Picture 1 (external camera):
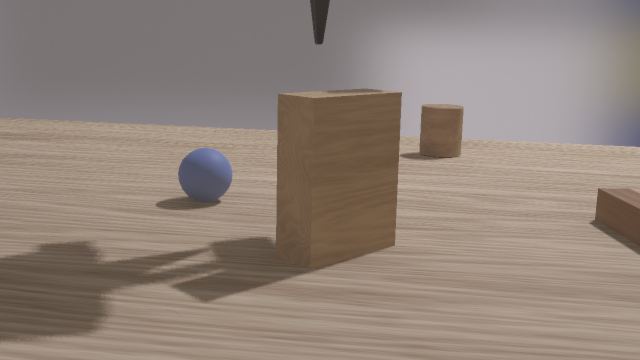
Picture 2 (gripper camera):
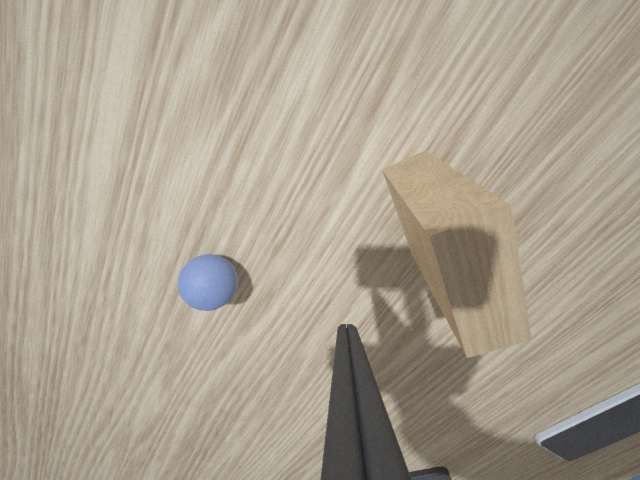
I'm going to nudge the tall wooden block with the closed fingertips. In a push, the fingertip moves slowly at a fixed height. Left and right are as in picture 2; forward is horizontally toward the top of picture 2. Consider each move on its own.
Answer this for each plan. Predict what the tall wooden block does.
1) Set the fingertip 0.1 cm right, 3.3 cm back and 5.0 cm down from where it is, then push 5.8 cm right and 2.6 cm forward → It starts to tip over.
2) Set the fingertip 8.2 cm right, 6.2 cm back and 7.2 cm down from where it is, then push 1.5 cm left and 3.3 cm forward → It slides along with almost no turn.
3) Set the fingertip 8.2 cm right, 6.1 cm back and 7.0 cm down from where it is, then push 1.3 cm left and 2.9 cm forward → It slides along with almost no turn.
